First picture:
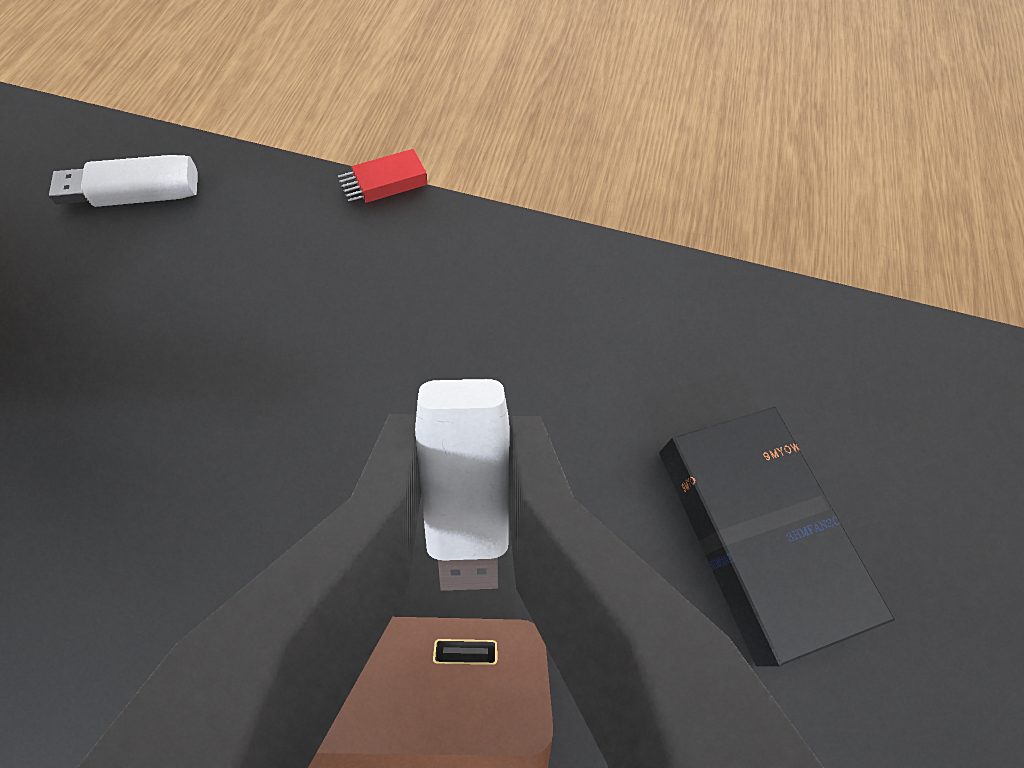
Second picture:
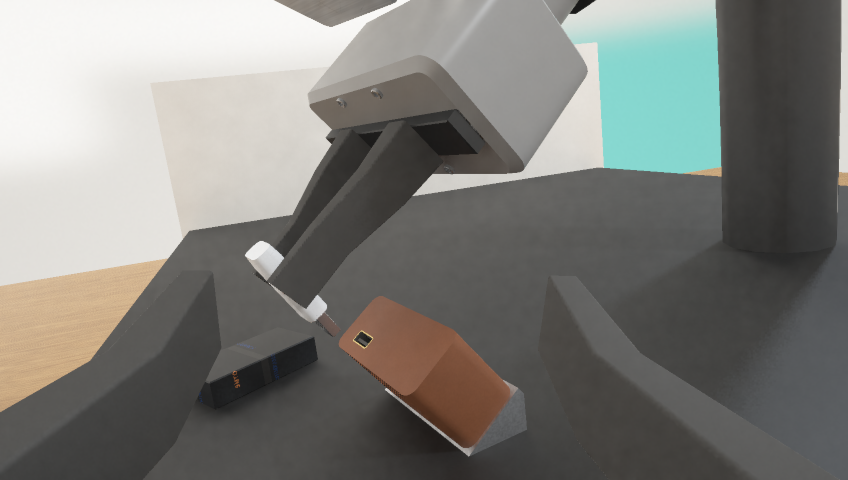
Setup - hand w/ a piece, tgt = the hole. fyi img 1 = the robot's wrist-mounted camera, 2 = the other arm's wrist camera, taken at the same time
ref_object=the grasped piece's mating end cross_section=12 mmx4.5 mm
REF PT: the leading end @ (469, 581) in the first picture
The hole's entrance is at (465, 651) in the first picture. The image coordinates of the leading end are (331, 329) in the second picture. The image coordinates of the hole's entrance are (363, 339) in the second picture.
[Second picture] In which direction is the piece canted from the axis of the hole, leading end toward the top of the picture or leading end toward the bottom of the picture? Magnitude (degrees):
Down, 5 degrees

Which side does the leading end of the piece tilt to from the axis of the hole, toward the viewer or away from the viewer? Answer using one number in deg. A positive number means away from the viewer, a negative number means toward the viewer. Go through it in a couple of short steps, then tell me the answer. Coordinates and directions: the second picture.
Leading end at (331, 329)
30 mm back along its center line: (286, 281)
If it were straight, that would be at (280, 285)
The difference has a component of 1.2 px toward the viewer
At about 0.84 px/mm, that's 1.2 / 0.84 = 1.4 mm
Its back end leans asin(1.4 / 30) = 3° that way, so its leading end points away from the viewer
=> 3

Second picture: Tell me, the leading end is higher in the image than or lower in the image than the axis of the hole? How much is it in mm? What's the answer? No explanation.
Lower, 5.8 mm
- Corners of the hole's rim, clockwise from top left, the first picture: (436, 640), (495, 642), (495, 663), (434, 661)
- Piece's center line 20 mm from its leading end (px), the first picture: (466, 512)
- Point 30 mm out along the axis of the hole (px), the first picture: (469, 545)
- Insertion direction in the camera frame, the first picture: [-0.06, 0.89, 0.46]
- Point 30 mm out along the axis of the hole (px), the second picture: (315, 296)
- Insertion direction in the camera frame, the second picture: [0.60, 0.66, 0.44]
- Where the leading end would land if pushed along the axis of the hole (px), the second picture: (354, 349)
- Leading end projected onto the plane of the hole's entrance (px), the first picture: (467, 628)

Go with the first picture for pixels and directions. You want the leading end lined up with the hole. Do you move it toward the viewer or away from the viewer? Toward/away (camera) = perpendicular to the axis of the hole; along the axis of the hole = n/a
Toward

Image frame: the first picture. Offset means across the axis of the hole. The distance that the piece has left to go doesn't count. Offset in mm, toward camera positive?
-5.8 mm
